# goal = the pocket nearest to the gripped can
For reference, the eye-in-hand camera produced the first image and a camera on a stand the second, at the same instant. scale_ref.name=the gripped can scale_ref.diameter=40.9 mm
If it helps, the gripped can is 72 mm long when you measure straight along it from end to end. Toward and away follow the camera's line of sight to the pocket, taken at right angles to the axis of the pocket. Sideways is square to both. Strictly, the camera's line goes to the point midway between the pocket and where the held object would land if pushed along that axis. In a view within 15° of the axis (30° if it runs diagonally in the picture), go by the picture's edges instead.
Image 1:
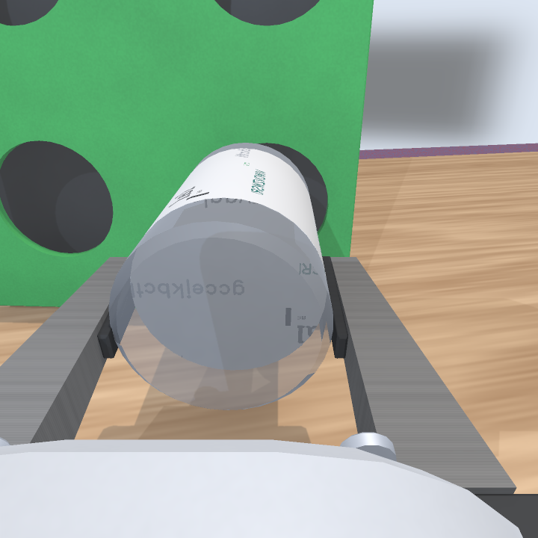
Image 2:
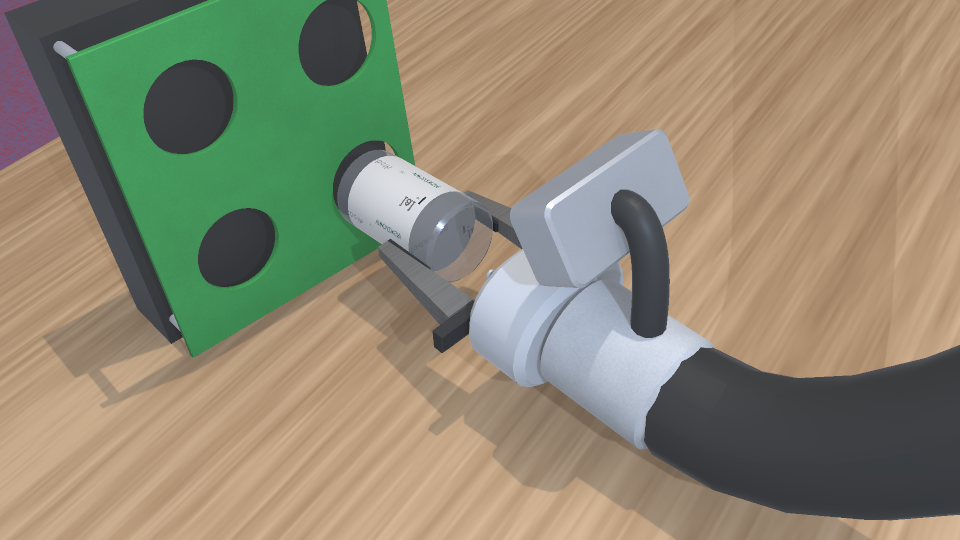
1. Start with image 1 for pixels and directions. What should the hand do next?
Move the gripped can 6.4 mm right and 1.8 mm to the far side. Then slide it straight in.
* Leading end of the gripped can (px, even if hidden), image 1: [247, 205]
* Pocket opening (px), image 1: [266, 205]
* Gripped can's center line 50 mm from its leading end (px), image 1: [232, 275]
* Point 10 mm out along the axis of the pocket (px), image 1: [265, 214]
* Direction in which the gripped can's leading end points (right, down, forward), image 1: [0.03, -0.45, 0.89]
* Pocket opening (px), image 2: [367, 179]
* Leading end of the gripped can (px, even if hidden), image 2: [368, 186]
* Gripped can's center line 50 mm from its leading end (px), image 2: [432, 225]
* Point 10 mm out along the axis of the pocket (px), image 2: [379, 186]
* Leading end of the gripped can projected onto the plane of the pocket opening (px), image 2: [357, 179]
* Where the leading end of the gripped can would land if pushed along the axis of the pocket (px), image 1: [250, 196]
